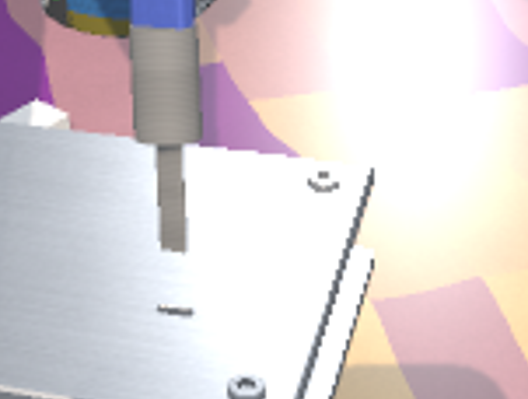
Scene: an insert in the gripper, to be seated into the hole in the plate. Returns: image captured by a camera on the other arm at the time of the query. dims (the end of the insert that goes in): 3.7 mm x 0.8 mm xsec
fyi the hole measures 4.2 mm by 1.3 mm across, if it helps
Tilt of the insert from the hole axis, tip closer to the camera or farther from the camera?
Closer
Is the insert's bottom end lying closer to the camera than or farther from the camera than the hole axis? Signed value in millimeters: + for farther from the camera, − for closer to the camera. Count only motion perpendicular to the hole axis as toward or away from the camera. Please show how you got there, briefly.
Tip at (174, 250), hole at (175, 310)
Gap along the axis ≈ 8.4 mm
Pushed straight in, it lands at (177, 310)
Its miss has a component of 0.3 px closer to the camera
Scale that way ≈ 5.41 px/mm
Offset = 0.3 / 5.41 = 0.1 mm
Answer: -0.1
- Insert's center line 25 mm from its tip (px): (163, 33)
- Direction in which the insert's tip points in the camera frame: [0.05, 1.00, 0.05]
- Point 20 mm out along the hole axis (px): (167, 163)
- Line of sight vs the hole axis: 53°
